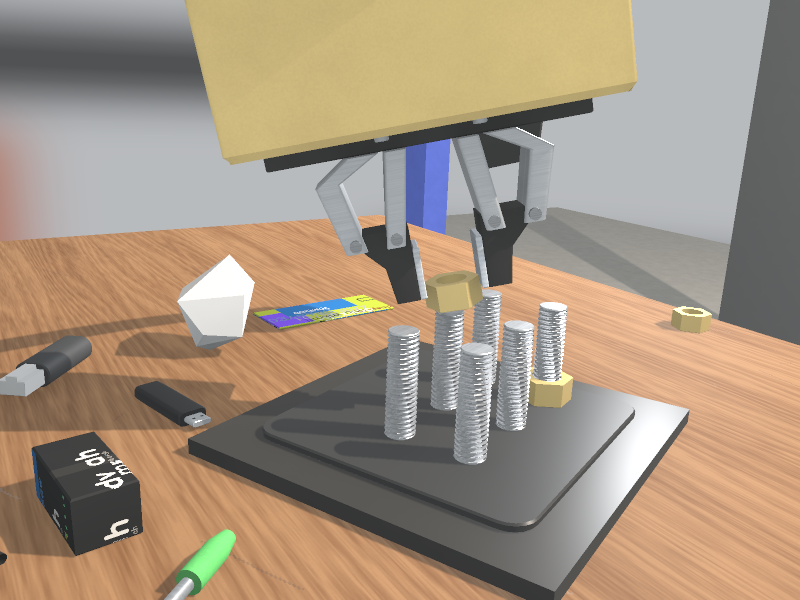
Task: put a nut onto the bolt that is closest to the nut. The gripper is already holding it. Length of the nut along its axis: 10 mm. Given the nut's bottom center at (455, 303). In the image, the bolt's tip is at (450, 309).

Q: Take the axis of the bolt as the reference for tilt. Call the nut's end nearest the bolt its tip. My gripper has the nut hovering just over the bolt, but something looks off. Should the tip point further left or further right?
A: Further left.
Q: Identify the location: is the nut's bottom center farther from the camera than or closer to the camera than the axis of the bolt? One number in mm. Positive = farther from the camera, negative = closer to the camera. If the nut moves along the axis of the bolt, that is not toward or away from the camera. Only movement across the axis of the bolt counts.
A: -4
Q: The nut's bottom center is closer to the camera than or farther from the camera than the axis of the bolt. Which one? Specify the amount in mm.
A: Closer, 4 mm
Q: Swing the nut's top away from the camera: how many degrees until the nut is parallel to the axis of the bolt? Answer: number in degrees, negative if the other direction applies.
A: 2
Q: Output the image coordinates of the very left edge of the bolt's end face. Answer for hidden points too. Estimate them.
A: (435, 308)
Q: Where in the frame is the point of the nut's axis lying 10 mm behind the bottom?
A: (451, 279)
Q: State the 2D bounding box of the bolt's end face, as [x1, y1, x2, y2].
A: [435, 305, 464, 313]
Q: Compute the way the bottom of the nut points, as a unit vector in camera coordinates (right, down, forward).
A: [0.18, 0.94, 0.28]
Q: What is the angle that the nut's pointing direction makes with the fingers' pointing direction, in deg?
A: 0°
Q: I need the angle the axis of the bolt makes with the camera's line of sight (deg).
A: 73°
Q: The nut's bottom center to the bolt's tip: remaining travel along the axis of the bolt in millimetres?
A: 4 mm
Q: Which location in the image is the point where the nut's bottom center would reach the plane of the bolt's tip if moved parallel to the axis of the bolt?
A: (454, 312)
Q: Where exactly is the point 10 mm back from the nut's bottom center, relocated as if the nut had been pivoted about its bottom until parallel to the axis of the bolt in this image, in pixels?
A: (456, 278)
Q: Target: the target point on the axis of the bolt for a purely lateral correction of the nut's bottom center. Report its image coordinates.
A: (450, 300)
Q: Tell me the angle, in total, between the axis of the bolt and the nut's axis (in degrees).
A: 12°
